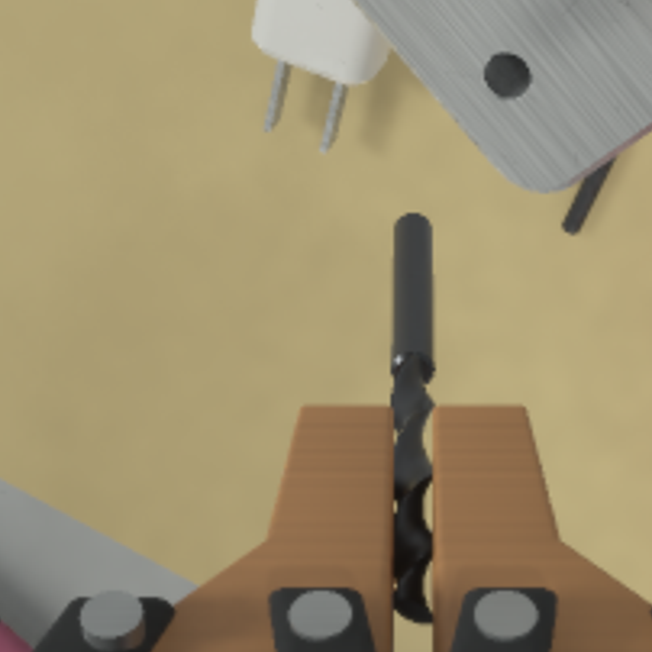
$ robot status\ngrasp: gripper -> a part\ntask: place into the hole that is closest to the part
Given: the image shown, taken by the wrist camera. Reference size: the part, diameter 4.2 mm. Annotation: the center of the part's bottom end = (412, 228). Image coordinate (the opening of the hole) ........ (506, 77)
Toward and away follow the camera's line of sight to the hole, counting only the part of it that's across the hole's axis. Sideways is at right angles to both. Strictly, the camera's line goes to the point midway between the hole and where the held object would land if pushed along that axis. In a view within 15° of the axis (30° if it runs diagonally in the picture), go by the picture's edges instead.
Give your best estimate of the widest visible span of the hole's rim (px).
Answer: 49

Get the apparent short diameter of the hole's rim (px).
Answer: 44

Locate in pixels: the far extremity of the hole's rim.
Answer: (495, 95)

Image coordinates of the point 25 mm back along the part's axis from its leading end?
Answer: (412, 351)

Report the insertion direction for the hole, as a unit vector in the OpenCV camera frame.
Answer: [0.29, -0.60, 0.74]

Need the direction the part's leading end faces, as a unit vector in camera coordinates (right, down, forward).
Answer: [0.00, -0.61, 0.79]

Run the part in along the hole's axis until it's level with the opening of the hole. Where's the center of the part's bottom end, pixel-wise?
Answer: (482, 117)

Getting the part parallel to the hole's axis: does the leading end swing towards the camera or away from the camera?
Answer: Towards

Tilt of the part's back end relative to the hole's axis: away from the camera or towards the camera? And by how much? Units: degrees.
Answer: 9° towards

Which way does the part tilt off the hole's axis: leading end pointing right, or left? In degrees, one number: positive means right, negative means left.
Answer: -14

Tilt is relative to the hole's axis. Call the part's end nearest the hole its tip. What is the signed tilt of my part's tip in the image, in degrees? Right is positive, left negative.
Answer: -14°

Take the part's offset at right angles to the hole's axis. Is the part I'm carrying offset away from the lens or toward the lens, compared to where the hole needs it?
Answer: It's offset away from the lens.

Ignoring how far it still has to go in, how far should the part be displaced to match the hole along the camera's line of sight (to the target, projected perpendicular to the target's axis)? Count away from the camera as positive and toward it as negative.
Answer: -6.2 mm
